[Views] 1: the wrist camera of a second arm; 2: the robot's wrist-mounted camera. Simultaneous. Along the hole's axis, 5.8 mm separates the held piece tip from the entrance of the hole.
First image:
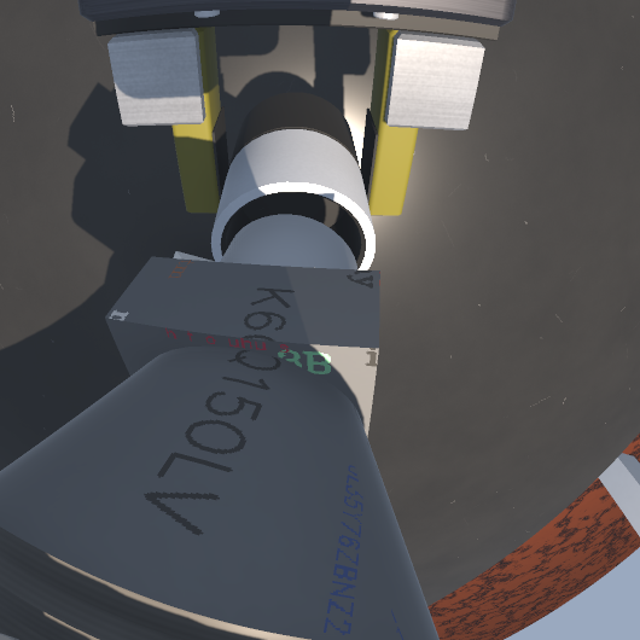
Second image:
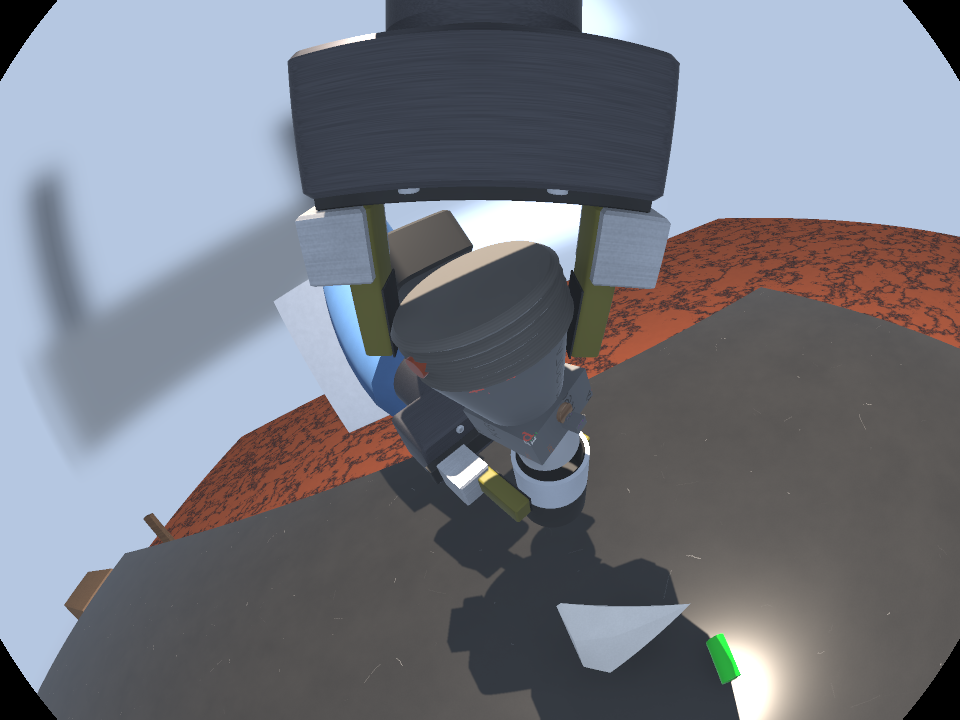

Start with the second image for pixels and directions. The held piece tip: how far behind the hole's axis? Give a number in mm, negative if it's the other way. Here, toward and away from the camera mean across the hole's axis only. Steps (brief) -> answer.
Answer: The second image: leading end at (549, 444), hole at (550, 451)
The first image: leading end at (292, 269), hole at (293, 251)
Let g be the gap along the axis, d the offset away from the second image's camera, and s the offset to the right in the second image
s ≈ 0.0 mm
In the second image it looks 3.1 mm out along the axis: 0.56 g + 0.83 d = 3.1
In the first image it looks 4.1 mm out along the axis: 0.68 g - 0.52 d + 0.52 s = 4.1
Solving: g = 5.9 mm, d = -0.2 mm
Answer: -0.2
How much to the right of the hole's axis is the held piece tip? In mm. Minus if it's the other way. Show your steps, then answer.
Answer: Leading end at (549, 444), hole at (550, 451)
Gap along the axis ≈ 5.8 mm
Pushed straight in, it lands at (550, 451)
Its miss has a component of 0.0 px to the right
Scale that way ≈ 2.06 px/mm
Offset = 0.0 / 2.06 = 0.0 mm
Answer: 0.0
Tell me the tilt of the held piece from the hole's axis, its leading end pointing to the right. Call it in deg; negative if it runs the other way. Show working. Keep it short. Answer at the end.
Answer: Leading end at (549, 444)
50 mm back along its center line: (513, 372)
If it were straight, that would be at (542, 365)
The difference has a component of 29.7 px to the left
At about 2.69 px/mm, that's 29.7 / 2.69 = 11.0 mm
Its rear end leans asin(11.0 / 50) = 13° that way, so its leading end points to the right
Answer: 13
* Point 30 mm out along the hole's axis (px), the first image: (291, 361)
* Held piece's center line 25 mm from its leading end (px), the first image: (267, 351)
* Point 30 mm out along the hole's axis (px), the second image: (546, 411)
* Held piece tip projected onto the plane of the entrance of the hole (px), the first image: (292, 252)
